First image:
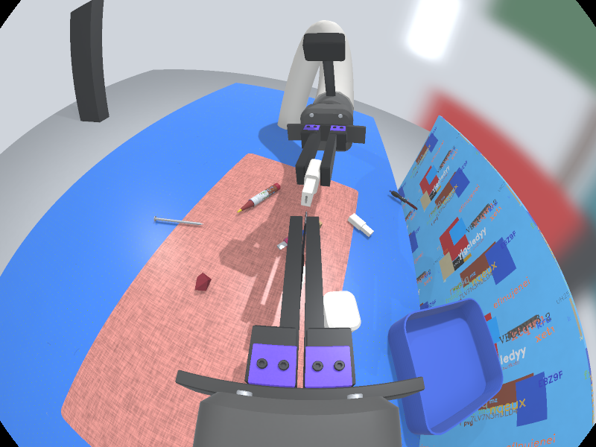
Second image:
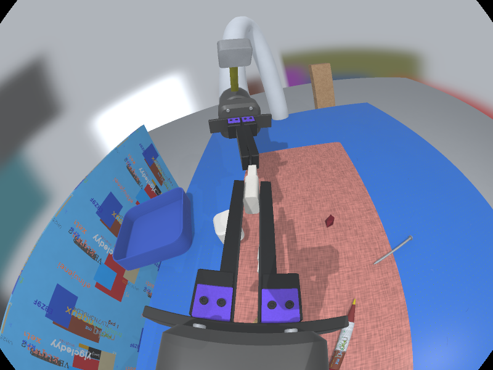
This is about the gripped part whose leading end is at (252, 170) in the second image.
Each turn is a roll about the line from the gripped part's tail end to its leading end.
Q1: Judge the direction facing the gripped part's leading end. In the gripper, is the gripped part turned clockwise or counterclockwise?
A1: Clockwise
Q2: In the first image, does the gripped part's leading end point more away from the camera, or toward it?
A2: Toward
